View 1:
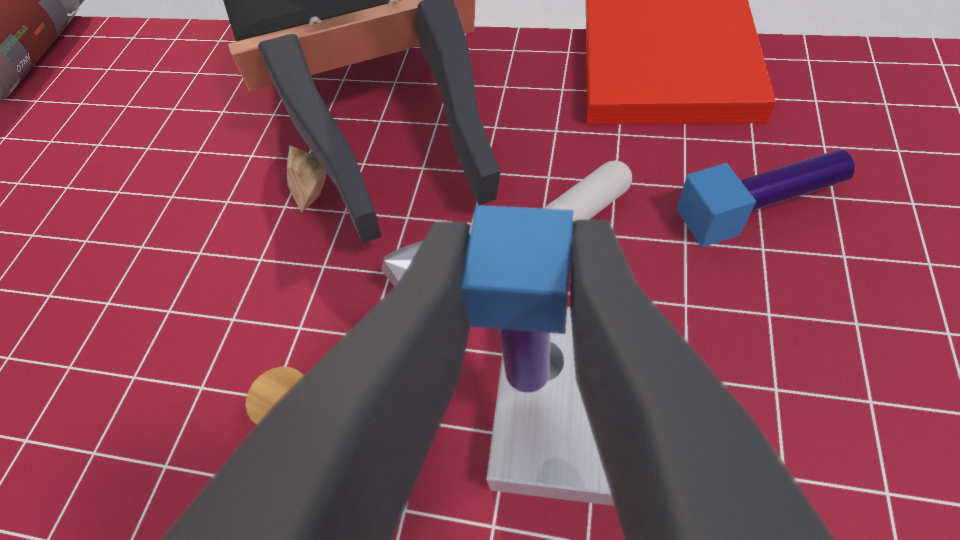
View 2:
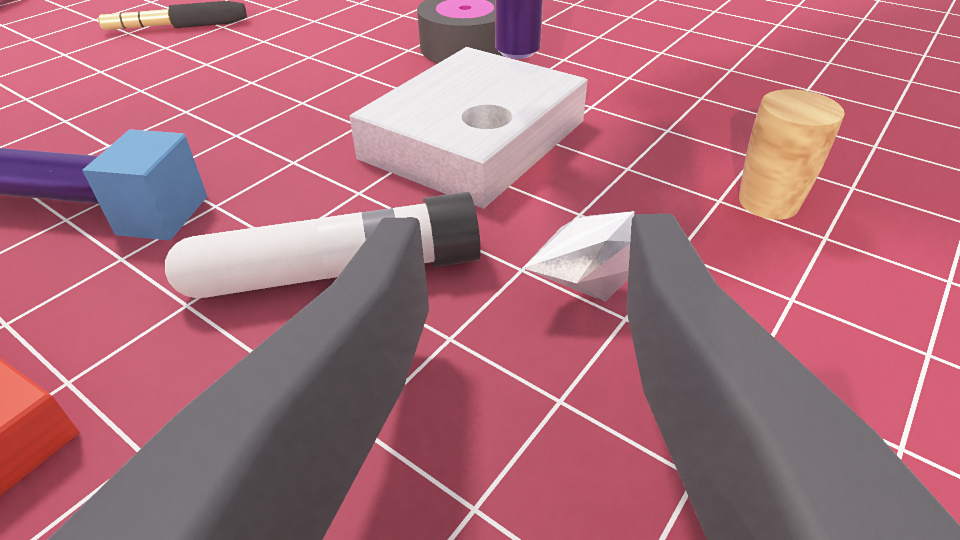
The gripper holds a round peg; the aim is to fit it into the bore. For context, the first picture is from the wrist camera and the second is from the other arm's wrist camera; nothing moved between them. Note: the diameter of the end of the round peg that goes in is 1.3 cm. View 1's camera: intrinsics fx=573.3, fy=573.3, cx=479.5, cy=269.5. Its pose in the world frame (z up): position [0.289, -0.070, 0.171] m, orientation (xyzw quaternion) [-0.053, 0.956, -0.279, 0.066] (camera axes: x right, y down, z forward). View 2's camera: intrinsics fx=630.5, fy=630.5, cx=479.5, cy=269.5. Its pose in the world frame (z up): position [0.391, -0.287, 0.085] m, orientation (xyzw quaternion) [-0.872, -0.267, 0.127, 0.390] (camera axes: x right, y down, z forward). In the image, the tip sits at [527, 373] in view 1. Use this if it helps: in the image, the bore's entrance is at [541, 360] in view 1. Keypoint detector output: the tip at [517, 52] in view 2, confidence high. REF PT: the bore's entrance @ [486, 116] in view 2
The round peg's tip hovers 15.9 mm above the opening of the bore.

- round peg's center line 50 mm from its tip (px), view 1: [521, 286]
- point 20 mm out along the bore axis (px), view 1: [540, 332]
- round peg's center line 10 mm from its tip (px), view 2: [518, 17]
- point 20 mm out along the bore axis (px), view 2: [486, 49]
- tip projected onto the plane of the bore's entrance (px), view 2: [516, 103]
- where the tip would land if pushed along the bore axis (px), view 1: [529, 393]
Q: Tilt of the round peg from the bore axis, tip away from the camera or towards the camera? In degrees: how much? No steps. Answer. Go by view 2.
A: 0 degrees
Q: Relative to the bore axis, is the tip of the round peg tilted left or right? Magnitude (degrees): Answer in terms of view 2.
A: 0 degrees
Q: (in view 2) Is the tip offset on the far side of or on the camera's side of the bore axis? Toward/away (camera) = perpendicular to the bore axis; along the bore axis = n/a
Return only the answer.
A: far side
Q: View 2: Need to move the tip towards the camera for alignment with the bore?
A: yes
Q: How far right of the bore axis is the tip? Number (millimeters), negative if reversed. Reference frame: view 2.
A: +8.7
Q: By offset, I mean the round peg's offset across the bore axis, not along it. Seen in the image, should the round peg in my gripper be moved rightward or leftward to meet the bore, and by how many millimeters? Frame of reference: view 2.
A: Leftward, 8.7 mm
